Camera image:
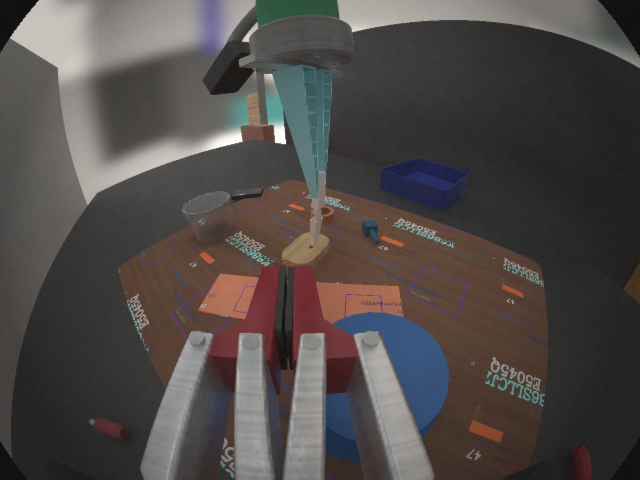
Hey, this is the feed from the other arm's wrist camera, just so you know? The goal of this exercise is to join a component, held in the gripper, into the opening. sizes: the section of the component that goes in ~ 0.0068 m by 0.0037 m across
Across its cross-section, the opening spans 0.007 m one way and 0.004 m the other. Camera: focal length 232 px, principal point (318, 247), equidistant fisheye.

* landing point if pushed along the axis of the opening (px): (313, 245)
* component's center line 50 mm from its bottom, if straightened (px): (311, 201)
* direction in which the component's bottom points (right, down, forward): [-0.10, 0.82, 0.56]
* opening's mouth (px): (311, 246)
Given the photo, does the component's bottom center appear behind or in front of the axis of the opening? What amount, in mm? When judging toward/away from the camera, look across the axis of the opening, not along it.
behind, 2.1 mm
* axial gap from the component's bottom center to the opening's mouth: 0.8 mm
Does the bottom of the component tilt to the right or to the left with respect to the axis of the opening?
left
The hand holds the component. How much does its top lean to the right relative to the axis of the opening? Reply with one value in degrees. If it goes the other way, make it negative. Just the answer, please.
8
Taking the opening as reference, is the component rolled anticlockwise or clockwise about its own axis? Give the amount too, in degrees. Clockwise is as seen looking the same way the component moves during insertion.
Hard to tell from this view: probably between 35° clockwise and 27° anticlockwise. A closer look or another angle would help.
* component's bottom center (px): (313, 244)
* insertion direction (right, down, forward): [0.04, 0.81, 0.58]
